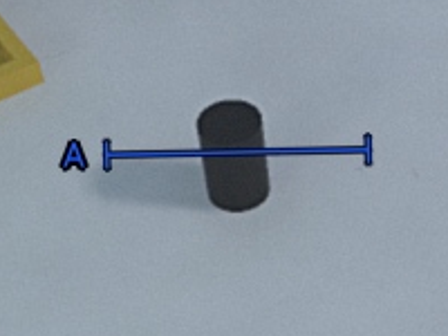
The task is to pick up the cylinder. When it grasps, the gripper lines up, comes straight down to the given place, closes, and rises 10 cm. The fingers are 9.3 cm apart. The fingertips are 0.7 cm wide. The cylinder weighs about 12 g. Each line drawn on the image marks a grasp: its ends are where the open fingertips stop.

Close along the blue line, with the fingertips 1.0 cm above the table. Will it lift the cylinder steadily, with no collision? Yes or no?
Yes
